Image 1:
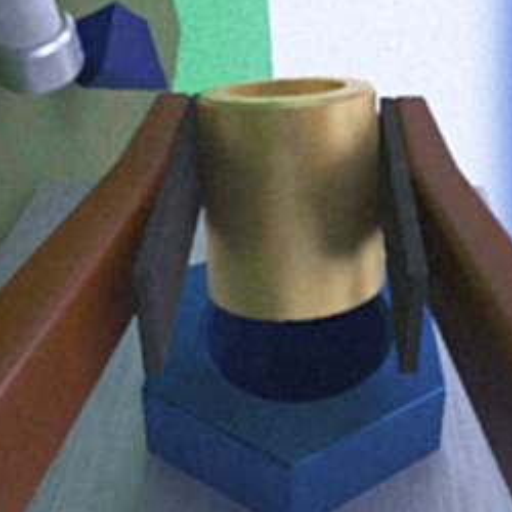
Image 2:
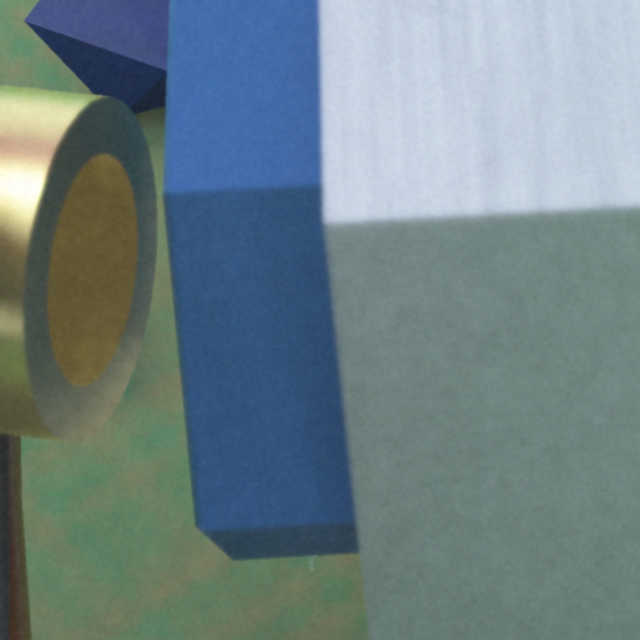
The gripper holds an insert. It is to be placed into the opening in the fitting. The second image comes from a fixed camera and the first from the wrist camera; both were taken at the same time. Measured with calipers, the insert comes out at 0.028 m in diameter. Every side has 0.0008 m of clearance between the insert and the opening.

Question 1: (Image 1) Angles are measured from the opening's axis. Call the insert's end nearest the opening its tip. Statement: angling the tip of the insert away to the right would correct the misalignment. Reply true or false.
false
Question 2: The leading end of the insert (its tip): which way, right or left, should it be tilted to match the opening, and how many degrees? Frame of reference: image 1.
Left, 3°
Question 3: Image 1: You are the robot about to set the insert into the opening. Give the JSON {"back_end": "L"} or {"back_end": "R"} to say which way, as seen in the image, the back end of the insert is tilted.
{"back_end": "L"}
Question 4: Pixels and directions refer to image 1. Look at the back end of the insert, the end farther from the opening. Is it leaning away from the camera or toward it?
Away
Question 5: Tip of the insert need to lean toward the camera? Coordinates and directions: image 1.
No
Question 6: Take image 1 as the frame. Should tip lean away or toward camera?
away
